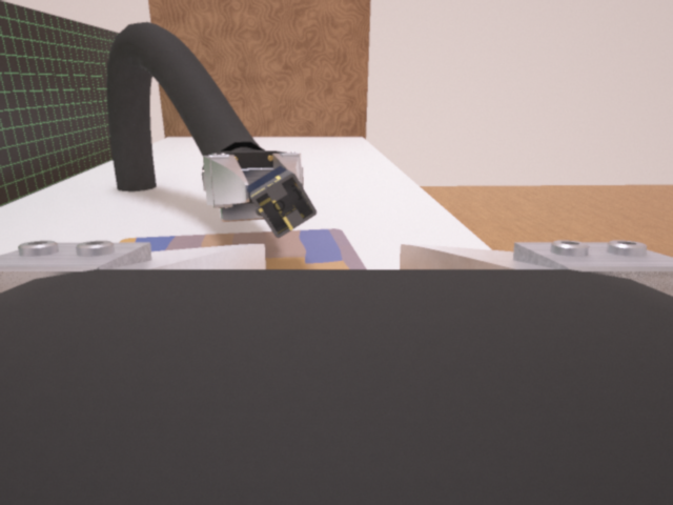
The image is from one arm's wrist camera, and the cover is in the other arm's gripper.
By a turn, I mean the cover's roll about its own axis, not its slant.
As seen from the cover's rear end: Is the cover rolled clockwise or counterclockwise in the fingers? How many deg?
Clockwise, 29°
